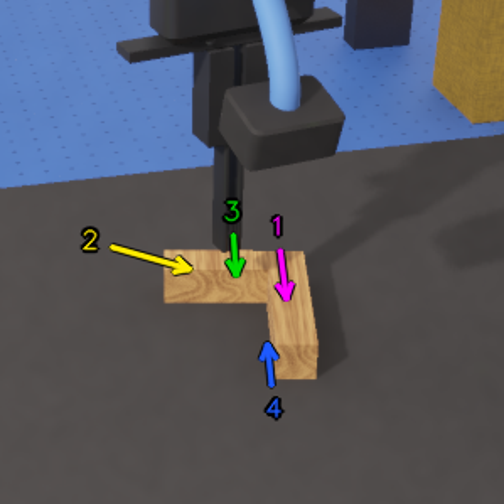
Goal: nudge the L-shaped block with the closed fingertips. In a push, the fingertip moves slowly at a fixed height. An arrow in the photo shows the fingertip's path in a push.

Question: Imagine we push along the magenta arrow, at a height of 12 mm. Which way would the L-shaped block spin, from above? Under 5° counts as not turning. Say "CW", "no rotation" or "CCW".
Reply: CW
